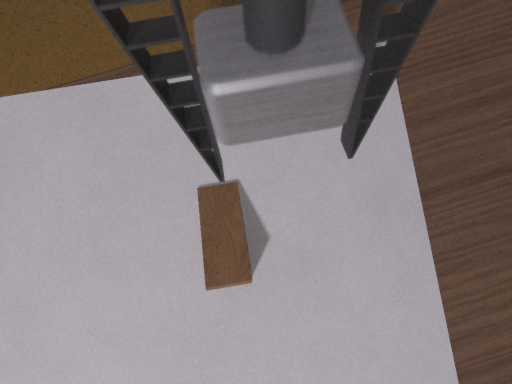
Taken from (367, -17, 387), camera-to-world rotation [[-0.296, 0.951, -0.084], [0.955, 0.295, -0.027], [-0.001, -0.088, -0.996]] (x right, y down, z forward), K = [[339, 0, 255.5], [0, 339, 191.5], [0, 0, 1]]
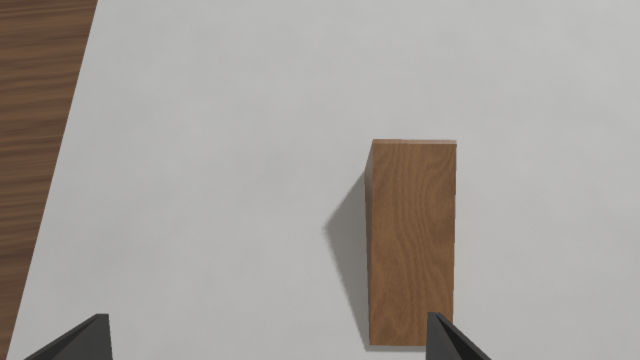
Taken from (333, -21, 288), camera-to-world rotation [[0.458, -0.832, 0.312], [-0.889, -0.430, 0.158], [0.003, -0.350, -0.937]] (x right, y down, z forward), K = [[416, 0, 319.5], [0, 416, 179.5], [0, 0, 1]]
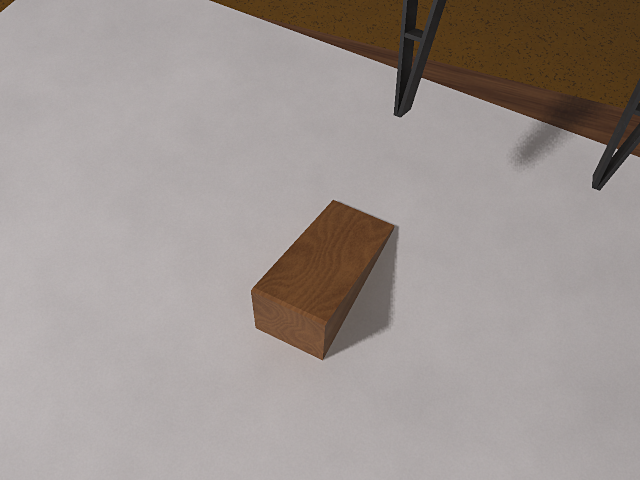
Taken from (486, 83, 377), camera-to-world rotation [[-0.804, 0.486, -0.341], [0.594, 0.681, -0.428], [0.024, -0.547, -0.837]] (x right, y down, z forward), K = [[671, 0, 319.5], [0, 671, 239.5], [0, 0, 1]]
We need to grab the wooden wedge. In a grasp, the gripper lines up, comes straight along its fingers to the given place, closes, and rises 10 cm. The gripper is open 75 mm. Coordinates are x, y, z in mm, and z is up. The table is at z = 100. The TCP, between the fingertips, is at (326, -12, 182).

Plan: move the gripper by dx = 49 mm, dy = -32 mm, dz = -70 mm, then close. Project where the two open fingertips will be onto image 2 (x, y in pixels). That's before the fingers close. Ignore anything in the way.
(322, 267) and (500, 266)

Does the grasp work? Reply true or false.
true
